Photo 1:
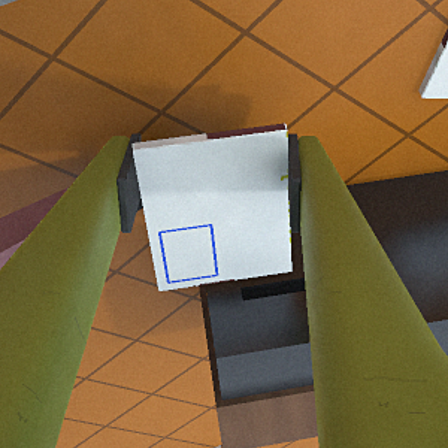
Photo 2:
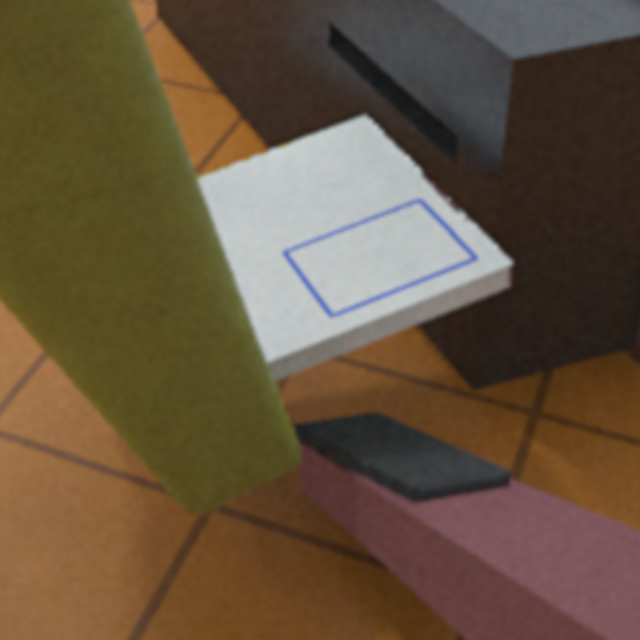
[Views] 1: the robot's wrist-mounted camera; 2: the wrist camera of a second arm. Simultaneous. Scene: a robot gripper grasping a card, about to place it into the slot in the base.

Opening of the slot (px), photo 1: (308, 283)
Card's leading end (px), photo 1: (225, 277)
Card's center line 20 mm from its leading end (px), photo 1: (216, 194)
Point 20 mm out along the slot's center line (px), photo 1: (311, 218)
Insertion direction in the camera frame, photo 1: [0.02, 0.65, 0.76]
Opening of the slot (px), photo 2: (387, 87)
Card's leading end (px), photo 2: (434, 192)
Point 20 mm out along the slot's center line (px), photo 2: (186, 126)
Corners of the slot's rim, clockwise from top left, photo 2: (329, 20), (458, 136), (455, 165), (328, 45)
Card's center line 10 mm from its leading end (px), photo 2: (327, 233)
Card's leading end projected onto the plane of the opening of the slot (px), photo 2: (471, 184)
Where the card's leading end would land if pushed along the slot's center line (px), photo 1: (226, 288)
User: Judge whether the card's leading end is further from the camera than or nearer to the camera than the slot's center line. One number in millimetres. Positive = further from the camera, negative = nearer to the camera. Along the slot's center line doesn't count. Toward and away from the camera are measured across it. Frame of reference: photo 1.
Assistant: -0.5
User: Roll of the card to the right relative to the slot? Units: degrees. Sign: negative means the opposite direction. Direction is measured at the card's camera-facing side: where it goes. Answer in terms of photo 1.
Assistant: 0
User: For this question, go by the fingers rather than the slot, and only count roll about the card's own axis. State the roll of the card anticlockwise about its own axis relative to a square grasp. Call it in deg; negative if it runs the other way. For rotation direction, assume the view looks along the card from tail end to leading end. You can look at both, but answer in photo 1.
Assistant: 9
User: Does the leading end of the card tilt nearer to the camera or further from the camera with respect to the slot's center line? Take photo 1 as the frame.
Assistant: Nearer
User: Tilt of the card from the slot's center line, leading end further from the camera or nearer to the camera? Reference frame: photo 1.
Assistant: Nearer
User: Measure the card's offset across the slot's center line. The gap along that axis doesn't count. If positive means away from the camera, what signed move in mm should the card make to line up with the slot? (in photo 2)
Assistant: +11.3 mm
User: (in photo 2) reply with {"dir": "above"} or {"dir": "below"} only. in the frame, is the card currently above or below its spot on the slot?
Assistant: {"dir": "below"}
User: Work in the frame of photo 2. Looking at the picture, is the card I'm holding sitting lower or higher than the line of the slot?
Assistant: lower
